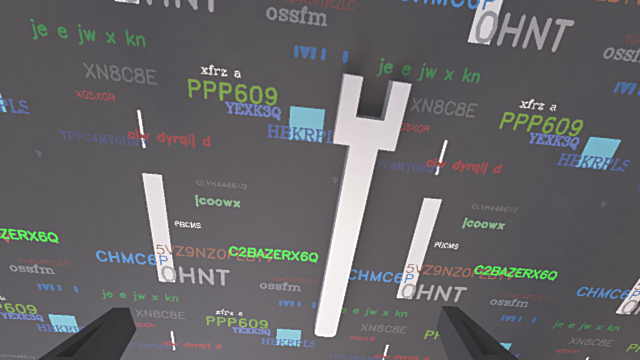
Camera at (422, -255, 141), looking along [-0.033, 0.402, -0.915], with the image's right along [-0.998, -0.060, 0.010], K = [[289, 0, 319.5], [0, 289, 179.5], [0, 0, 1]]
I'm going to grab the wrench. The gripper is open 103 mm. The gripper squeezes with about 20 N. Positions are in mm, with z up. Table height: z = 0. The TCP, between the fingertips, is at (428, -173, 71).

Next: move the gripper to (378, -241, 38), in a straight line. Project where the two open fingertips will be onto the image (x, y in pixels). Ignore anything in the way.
(295, 106) and (586, 107)

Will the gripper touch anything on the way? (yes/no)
no

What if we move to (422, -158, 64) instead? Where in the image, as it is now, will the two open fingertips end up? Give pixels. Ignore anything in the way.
(167, 331) and (438, 330)

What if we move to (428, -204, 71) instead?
(111, 243) and (462, 243)

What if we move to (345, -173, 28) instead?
(360, 249) and (573, 249)

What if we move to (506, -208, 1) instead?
(41, 145) and (248, 145)

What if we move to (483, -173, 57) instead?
(3, 282) and (281, 281)
